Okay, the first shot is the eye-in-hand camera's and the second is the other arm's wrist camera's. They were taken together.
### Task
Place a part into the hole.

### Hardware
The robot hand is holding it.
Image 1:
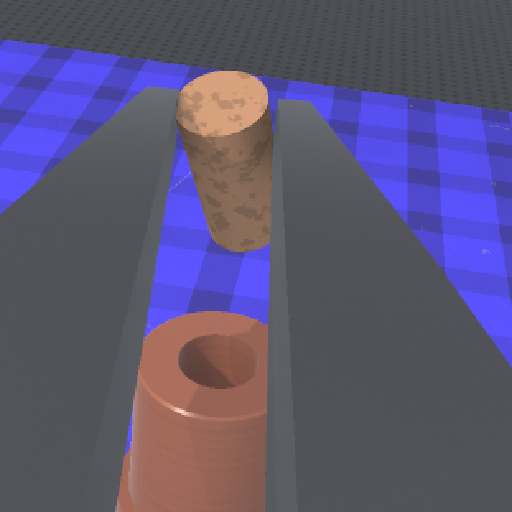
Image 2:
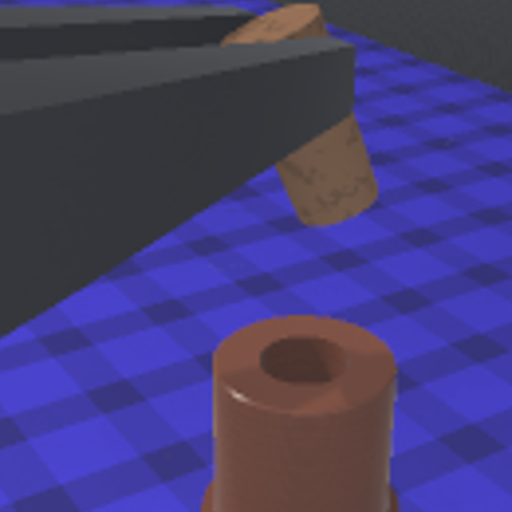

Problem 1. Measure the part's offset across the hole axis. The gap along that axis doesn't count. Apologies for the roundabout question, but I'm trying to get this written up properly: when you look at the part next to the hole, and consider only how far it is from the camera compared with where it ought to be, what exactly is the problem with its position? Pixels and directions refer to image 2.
It's too far from the camera

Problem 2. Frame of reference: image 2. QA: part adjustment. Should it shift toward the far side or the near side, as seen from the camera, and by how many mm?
Near side, 0.7 mm

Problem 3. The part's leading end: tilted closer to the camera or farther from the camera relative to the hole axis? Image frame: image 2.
farther

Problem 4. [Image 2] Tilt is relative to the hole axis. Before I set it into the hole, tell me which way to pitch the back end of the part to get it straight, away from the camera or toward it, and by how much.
Away from the camera by 3°

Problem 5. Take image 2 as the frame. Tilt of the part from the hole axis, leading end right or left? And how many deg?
right, 21°

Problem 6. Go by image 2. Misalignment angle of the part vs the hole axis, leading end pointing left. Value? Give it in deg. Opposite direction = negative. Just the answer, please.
-21
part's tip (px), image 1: (245, 222)
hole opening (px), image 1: (218, 360)
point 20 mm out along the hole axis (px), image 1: (229, 251)
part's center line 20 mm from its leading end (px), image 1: (225, 125)
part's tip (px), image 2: (338, 203)
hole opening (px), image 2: (304, 359)
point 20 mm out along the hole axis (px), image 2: (308, 226)
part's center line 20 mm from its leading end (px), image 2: (282, 60)
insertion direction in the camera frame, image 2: [-0.01, 0.89, 0.46]
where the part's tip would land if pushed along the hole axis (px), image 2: (332, 357)
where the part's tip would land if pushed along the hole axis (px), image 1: (232, 347)
